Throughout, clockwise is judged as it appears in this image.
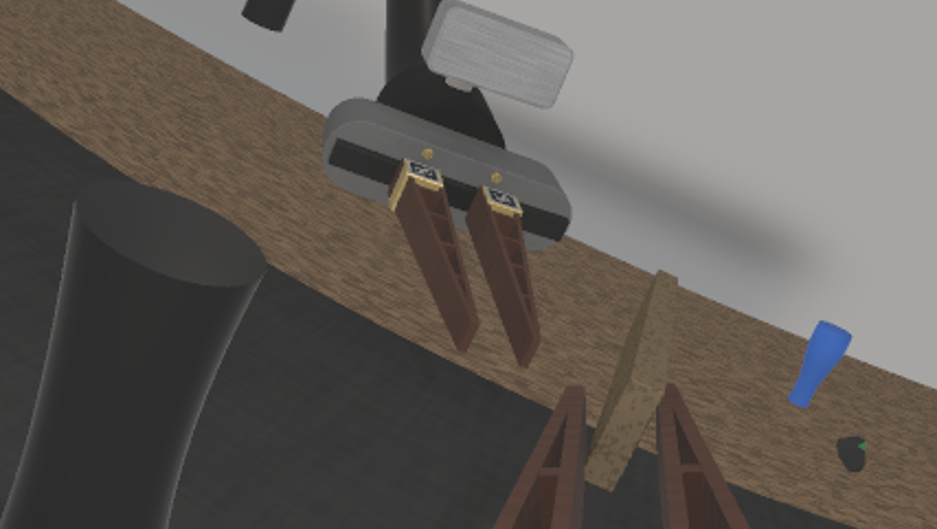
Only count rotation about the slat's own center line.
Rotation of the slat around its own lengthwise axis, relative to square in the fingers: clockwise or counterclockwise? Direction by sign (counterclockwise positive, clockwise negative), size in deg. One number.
-26
